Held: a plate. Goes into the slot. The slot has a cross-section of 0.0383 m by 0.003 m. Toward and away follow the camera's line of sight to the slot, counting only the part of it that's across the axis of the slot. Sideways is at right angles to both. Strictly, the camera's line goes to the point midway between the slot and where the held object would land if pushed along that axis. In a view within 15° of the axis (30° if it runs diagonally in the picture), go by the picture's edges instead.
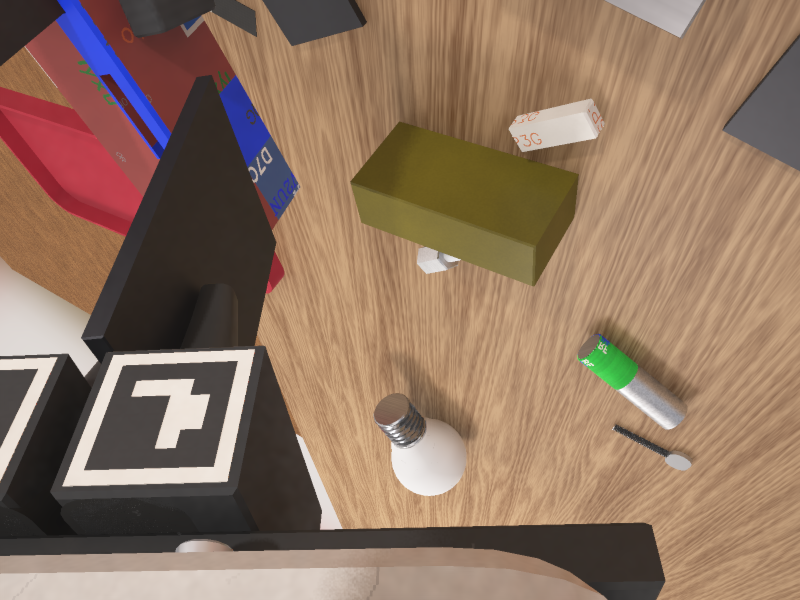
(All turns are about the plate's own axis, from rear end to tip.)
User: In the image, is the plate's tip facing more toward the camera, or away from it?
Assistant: away
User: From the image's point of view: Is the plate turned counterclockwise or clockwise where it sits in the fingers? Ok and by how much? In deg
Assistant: counterclockwise, 5°
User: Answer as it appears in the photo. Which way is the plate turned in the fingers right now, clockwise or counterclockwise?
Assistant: counterclockwise
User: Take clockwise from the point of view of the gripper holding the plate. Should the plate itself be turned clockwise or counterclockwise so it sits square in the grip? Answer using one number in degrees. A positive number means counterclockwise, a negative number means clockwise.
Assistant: -5
